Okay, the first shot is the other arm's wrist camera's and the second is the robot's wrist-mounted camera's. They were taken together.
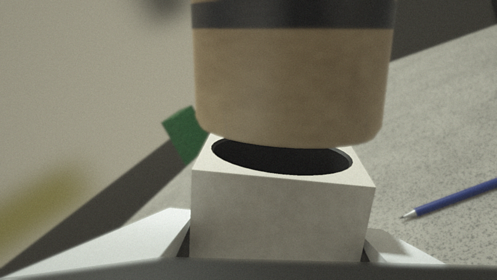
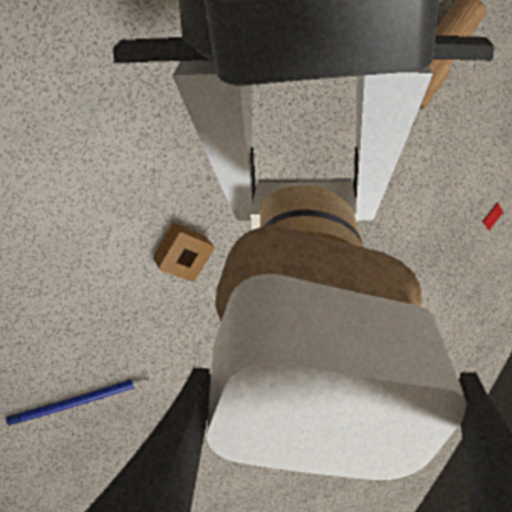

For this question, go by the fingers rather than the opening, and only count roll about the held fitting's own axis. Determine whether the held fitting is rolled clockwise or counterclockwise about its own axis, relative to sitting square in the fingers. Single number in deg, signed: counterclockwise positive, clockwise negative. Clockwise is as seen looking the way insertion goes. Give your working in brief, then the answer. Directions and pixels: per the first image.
Across its leading end, its midline runs from (207, 117) to (374, 136)
Square in the fingers, that would run from (197, 124) to (371, 127)
So it's rolled about 20° clockwise
Answer: -20
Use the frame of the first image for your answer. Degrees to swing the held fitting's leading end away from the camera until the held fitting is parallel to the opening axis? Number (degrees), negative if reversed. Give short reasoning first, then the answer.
Leading end at (283, 126)
10 mm back along its center line: (285, 65)
If it were straight, that would be at (290, 66)
The difference has a component of 0.2 px away from the camera
At about 0.82 px/mm, that's 0.2 / 0.82 = 0.2 mm
Its rear end leans asin(0.2 / 10) = 1° that way, so its leading end points towards the camera
Answer: 1
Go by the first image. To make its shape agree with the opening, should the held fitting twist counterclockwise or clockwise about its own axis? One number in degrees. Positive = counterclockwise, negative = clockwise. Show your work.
Across its leading end, its midline runs from (207, 117) to (374, 136)
Matched to the opening, that would run from (197, 124) to (371, 127)
So it's rolled about 20° clockwise
Answer: 20
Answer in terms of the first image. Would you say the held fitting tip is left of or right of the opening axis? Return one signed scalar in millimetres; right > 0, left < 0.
-0.2
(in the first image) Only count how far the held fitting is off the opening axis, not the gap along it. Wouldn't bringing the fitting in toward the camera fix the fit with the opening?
No
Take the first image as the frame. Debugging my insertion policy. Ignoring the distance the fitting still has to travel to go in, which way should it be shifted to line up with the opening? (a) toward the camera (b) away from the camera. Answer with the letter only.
b
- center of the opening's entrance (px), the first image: (281, 152)
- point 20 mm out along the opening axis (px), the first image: (291, 65)
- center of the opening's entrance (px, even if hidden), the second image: (304, 249)
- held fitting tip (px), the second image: (308, 216)
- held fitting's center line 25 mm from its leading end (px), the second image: (314, 263)
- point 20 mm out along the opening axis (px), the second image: (303, 283)
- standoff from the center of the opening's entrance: 12.5 mm
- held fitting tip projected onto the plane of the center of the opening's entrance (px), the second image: (308, 198)
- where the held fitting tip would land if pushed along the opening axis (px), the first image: (275, 192)
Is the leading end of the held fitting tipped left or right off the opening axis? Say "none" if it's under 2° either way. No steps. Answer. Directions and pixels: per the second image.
left
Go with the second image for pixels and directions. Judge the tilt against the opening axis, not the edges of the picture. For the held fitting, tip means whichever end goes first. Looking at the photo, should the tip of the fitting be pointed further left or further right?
It should be pointed further right.
